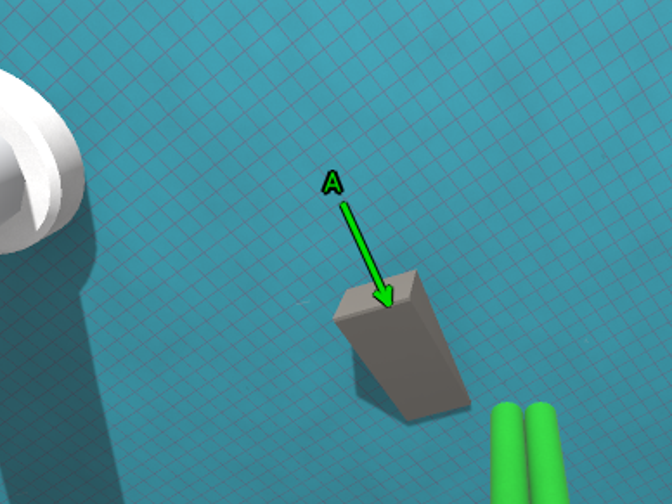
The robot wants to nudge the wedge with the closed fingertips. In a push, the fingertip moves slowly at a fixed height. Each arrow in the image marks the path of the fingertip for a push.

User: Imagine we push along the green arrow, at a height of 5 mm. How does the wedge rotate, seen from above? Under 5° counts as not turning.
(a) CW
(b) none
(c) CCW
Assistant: b
